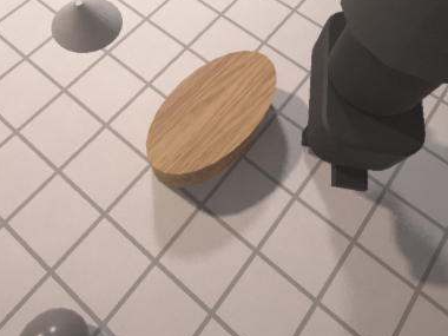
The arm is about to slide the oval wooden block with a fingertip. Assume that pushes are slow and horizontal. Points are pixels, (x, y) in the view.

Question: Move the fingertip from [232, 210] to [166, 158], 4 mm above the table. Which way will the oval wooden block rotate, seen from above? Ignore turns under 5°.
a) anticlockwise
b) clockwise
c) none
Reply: b

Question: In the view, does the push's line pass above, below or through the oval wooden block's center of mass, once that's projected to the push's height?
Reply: Below it

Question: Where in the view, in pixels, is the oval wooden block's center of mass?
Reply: [213, 118]

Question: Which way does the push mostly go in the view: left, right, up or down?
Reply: left
